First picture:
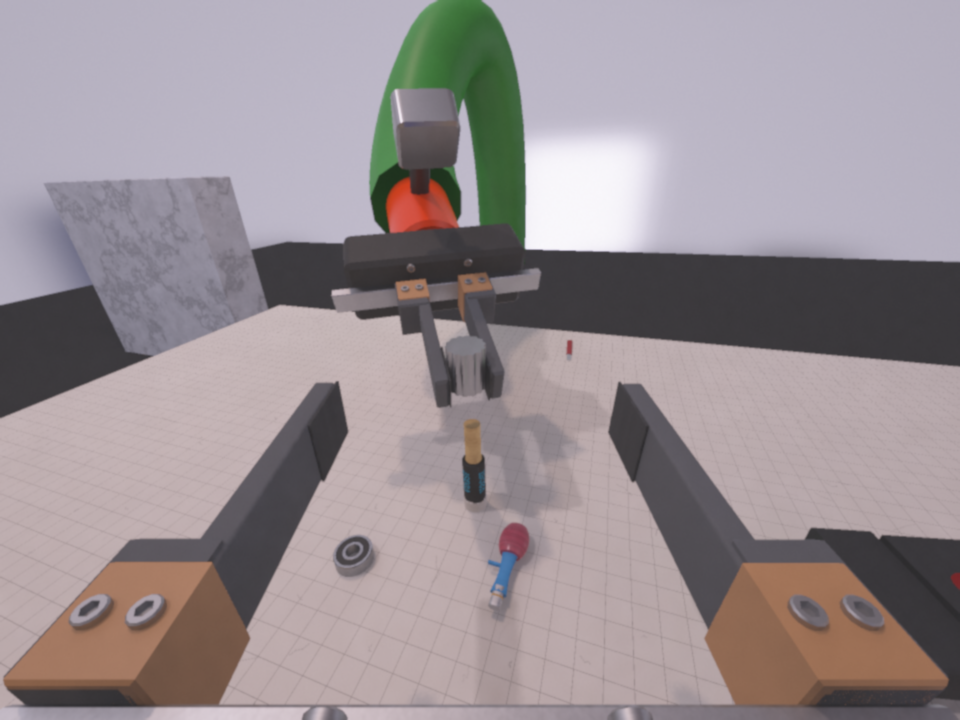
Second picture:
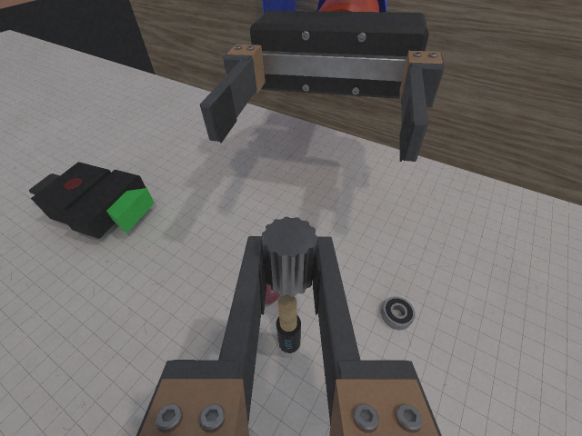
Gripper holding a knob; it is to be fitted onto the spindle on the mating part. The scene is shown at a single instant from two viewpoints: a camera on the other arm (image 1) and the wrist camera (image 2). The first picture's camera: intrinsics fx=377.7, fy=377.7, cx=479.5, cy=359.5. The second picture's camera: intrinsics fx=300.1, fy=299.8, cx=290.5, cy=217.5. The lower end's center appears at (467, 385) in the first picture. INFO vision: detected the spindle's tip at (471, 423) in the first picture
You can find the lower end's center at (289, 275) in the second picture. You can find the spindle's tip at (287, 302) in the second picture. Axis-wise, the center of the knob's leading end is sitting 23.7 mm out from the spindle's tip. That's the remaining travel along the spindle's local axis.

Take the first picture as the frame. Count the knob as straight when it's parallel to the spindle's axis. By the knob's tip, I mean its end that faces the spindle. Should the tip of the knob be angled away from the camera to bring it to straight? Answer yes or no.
no
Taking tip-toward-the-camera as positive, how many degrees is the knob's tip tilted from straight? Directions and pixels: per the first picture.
-6 degrees
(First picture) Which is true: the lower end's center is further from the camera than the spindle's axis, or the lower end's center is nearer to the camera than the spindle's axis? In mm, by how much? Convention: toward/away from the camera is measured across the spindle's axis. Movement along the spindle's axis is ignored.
0.3 mm nearer
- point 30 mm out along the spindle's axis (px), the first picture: (469, 373)
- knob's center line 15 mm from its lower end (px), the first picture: (465, 359)
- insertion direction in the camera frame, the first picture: [0.03, 0.90, 0.44]
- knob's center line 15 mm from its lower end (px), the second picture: (289, 250)
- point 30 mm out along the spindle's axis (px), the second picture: (285, 267)
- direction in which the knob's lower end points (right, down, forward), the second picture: [0.00, 0.73, 0.68]
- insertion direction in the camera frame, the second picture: [0.02, 0.66, 0.75]
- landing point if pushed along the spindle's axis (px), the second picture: (290, 302)
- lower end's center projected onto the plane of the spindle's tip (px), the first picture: (469, 424)
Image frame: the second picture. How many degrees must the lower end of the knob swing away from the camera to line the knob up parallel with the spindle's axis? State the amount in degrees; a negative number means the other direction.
6
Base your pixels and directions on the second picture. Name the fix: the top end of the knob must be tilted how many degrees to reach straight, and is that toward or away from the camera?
6 degrees toward the camera
